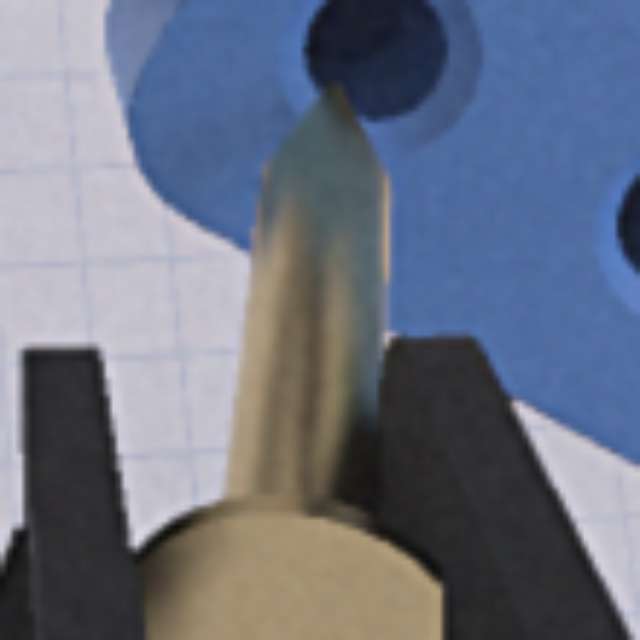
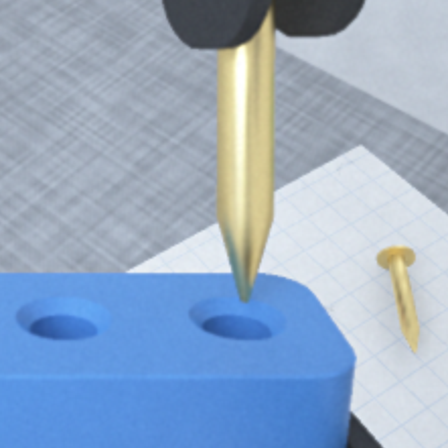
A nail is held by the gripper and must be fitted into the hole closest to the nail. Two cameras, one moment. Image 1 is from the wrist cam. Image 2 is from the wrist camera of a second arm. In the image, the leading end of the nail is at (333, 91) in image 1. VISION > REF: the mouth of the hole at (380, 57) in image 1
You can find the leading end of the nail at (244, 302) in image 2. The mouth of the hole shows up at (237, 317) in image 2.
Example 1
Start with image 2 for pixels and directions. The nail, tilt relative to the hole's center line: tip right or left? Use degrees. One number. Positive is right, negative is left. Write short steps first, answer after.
Tip at (244, 302)
20 mm back along its center line: (245, 101)
If it were straight, that would be at (260, 106)
The difference has a component of 15.5 px left
At about 10.63 px/mm, that's 15.5 / 10.63 = 1.5 mm
Its tail end leans asin(1.5 / 20) = 4° that way, so its tip points right
So: 4
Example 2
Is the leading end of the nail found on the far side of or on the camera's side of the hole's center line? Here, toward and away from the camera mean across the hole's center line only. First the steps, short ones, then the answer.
Image 2: tip at (244, 302), hole at (237, 317)
Image 1: tip at (333, 91), hole at (380, 57)
Let g be the gap along the axis, d the offset away from image 2's camera, and s the offset to the right in image 2
s ≈ 0.6 mm
In image 2 it looks 1.6 mm out along the axis: 0.9 g + 0.43 d = 1.6
In image 1 it looks -2.7 mm across the axis (right is positive): -0.98 d - 0.18 s = -2.7
Solving: g = 0.5 mm, d = 2.6 mm
So: far side
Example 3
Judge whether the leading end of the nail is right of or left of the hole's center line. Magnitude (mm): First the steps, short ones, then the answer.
Tip at (244, 302), hole at (237, 317)
Gap along the axis ≈ 0.5 mm
Pushed straight in, it lands at (244, 306)
Its miss has a component of 6.0 px right
Scale that way ≈ 10.45 px/mm
Offset = 6.0 / 10.45 = 0.6 mm
So: right, 0.6 mm
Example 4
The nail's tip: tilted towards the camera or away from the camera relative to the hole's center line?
towards
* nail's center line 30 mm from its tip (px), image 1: (299, 515)
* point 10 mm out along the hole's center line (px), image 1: (418, 111)
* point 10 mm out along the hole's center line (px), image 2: (245, 221)
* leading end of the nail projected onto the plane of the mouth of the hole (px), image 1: (331, 88)
